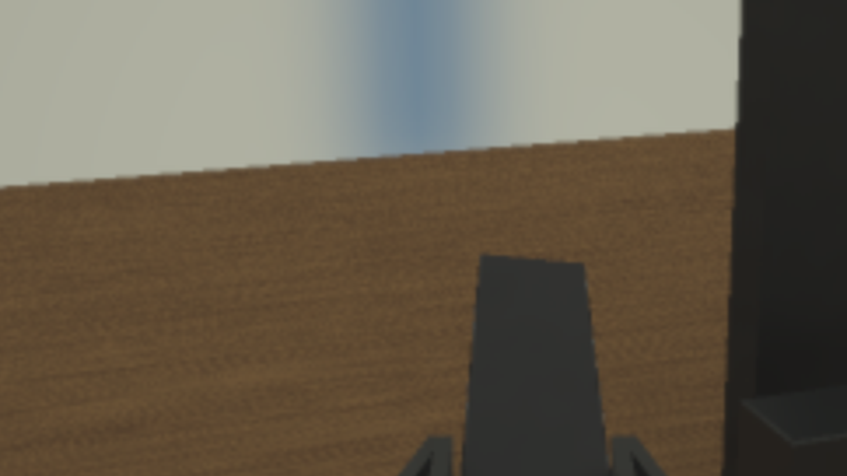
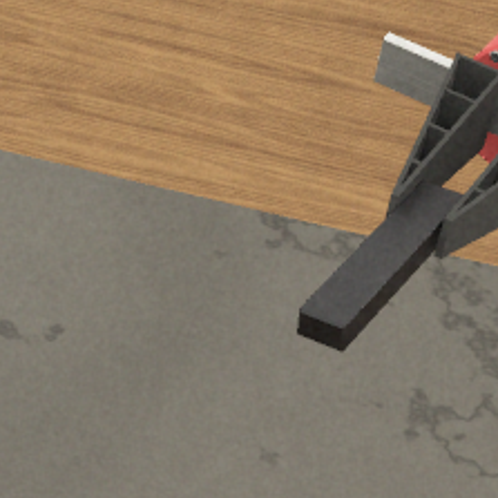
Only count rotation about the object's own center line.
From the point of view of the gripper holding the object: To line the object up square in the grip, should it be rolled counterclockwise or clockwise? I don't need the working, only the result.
Counterclockwise
